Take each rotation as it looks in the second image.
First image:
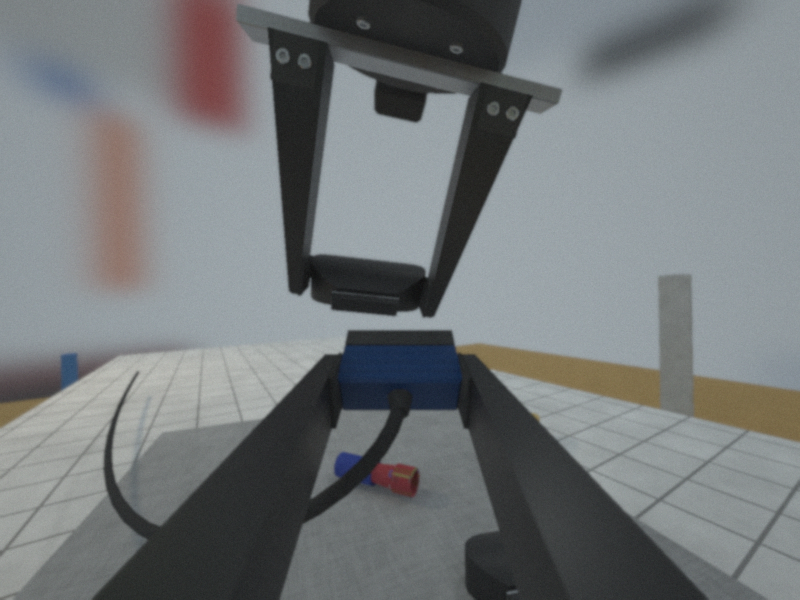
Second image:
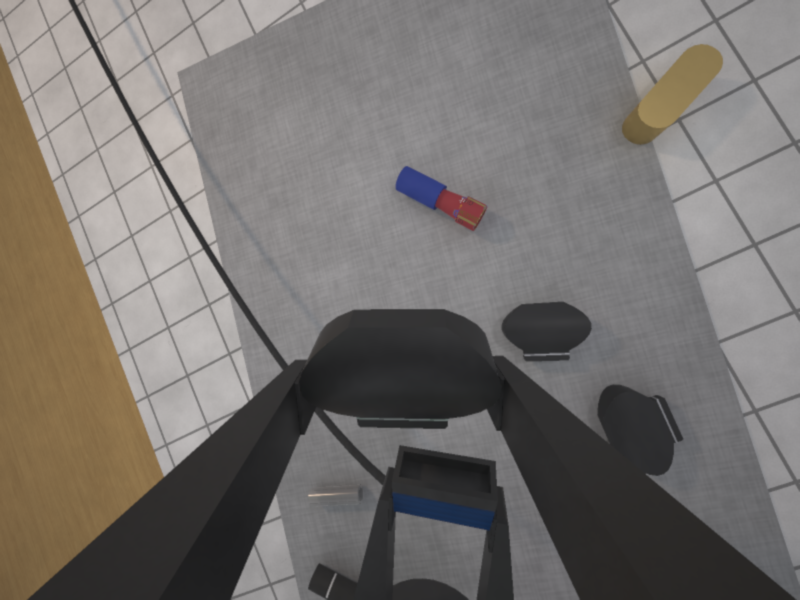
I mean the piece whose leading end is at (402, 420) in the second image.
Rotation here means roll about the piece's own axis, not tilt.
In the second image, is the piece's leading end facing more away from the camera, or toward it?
Away

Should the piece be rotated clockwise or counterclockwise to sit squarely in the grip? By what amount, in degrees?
4° counterclockwise

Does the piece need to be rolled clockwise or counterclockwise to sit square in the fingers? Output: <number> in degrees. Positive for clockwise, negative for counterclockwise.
-4
